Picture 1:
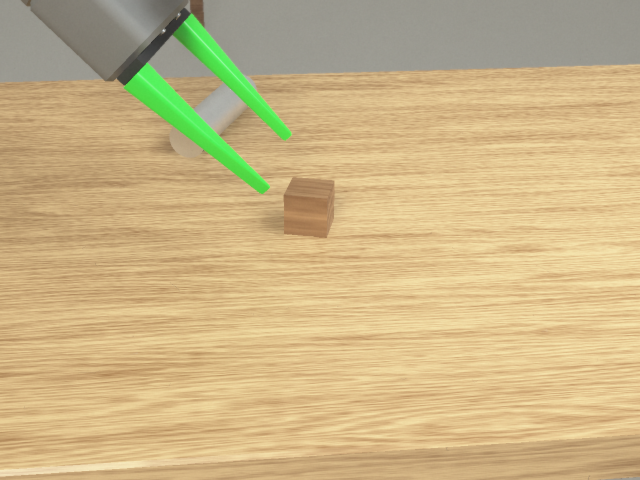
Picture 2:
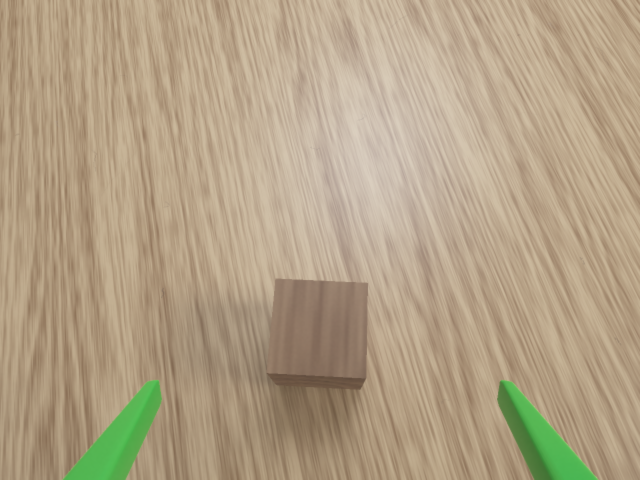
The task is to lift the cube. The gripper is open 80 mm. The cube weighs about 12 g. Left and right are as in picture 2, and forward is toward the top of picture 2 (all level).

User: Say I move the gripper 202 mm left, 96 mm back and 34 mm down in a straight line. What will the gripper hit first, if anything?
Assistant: The solid steel rod
